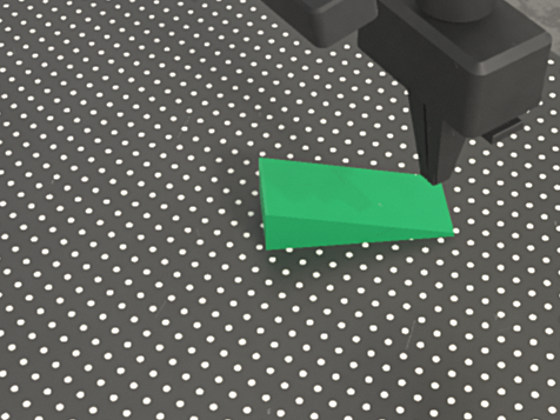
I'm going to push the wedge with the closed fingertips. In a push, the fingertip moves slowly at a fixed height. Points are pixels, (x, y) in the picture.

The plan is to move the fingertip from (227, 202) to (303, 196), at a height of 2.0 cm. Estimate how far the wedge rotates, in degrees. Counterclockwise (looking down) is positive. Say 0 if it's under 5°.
0
